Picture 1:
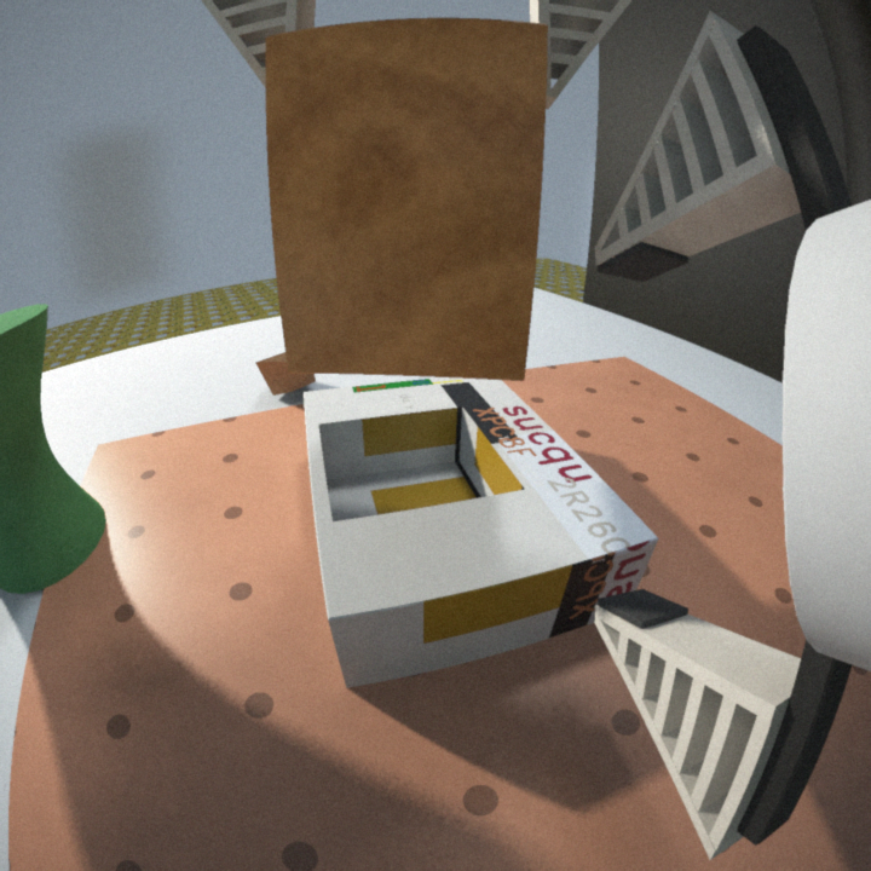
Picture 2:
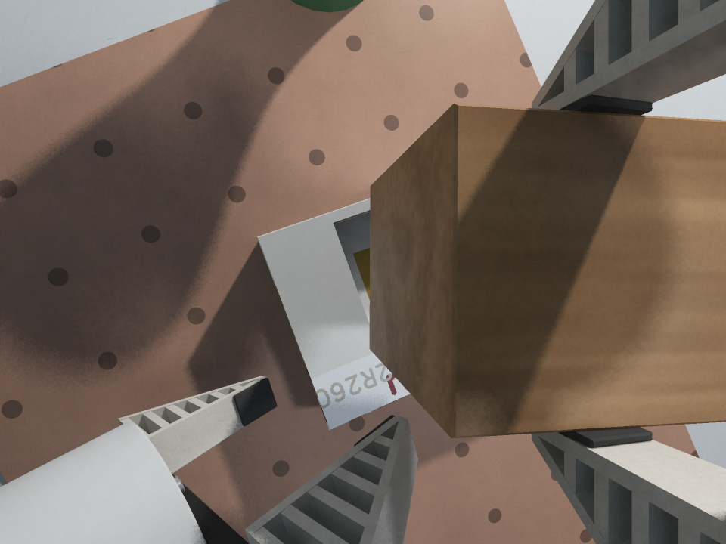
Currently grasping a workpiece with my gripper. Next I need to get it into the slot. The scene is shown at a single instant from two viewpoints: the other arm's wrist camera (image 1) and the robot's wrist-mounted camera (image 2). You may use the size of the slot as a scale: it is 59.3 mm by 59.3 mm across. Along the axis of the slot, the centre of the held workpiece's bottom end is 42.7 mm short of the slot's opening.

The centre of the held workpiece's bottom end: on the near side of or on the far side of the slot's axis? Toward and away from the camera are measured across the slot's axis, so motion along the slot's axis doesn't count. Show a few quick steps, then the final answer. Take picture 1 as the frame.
Picture 1: leading end at (415, 335), slot at (409, 453)
Picture 2: leading end at (447, 268), slot at (413, 262)
Let g be the gap along the axis, d the offset away from picture 1's camera, and s the offset to the right in picture 1
s ≈ 1.9 mm
In picture 1 it looks 35.0 mm out along the axis: 0.85 g + 0.53 d = 35.0
In picture 2 it looks 12.2 mm out along the axis: 0.32 g + 0.94 d + 0.1 s = 12.2
Solving: g = 42.2 mm, d = -1.6 mm
Final answer: near side

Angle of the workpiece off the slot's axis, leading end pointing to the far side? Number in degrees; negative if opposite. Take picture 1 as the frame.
3

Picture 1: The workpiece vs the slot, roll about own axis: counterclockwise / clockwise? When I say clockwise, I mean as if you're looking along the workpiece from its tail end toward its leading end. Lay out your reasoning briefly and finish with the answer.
Across its leading end, its midline runs from (321, 333) to (513, 339)
Matched to the slot, that would run from (317, 346) to (505, 328)
So it's rolled about 20° clockwise
Final answer: clockwise

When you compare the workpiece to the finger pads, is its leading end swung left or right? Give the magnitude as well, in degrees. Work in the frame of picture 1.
left, 1°

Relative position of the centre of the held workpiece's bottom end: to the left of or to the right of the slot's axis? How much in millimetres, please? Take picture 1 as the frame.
right, 1.9 mm

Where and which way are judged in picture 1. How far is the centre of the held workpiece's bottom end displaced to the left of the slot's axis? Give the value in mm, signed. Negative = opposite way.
-1.9
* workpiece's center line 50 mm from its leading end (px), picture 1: (415, 164)
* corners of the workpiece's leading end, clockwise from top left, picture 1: (344, 306), (506, 310), (524, 382), (288, 374)
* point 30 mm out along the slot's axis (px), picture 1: (409, 371)
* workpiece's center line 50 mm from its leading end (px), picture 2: (515, 269)
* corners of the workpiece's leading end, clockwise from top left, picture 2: (369, 186), (521, 191), (519, 344), (369, 348)
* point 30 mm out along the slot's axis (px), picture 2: (438, 262)
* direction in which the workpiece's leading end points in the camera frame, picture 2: [-0.15, -0.02, 0.99]
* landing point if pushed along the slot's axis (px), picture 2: (410, 266)
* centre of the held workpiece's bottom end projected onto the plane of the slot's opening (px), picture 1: (415, 456)

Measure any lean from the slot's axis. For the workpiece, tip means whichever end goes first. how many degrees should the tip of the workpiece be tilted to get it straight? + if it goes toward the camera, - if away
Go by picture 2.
+3°

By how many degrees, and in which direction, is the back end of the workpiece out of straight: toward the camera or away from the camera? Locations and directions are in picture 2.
3°, toward the camera

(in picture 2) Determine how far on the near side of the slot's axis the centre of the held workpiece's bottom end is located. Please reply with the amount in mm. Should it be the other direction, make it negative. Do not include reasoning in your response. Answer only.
1.7

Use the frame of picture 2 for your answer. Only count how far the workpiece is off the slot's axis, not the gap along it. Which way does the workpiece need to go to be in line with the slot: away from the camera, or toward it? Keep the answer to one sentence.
It needs to go away from the camera.

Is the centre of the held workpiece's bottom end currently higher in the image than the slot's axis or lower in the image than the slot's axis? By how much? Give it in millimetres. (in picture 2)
lower, 2.2 mm

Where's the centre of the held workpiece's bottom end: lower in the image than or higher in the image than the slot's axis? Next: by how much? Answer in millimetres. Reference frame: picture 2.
lower, 2.2 mm
